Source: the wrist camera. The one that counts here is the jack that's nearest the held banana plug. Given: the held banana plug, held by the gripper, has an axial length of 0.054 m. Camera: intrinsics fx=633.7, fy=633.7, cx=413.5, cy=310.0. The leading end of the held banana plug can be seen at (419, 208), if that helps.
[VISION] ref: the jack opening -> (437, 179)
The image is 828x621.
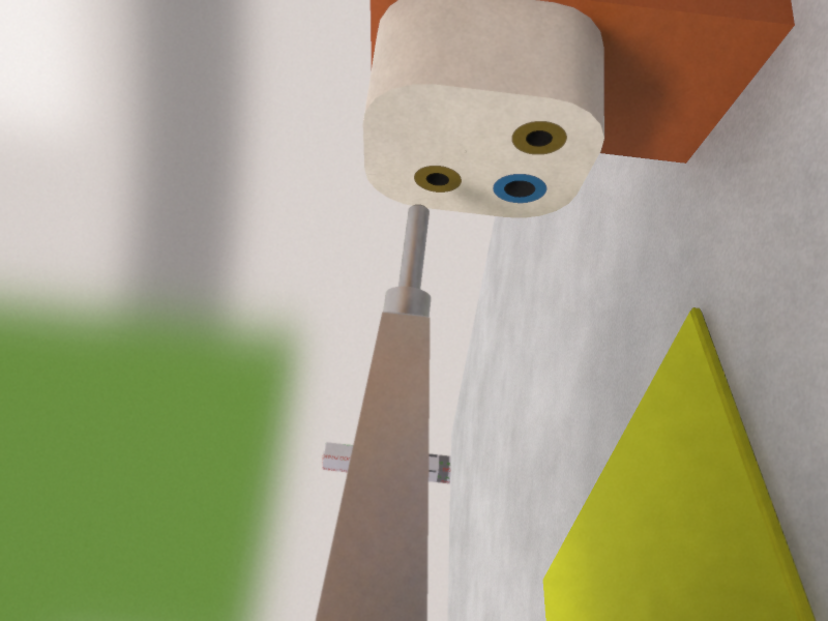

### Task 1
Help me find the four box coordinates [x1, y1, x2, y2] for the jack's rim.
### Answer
[426, 172, 449, 185]

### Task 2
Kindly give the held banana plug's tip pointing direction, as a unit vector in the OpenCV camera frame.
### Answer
[0.11, -0.92, 0.38]

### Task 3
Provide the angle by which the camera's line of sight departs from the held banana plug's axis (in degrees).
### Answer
58

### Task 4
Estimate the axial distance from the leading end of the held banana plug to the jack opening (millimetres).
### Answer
8

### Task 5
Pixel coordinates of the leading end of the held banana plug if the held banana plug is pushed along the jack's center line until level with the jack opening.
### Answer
(423, 171)

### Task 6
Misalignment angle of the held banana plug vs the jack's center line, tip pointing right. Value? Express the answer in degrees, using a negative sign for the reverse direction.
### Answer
0

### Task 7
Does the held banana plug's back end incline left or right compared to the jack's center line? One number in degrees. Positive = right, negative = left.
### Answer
0

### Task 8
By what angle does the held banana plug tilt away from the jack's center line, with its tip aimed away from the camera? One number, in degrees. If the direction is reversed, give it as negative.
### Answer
+1

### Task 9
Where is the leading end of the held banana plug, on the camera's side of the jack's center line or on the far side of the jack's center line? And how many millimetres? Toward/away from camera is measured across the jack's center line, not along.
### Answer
2 mm to the camera's side

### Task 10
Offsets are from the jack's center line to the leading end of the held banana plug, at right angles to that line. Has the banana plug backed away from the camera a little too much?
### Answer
No
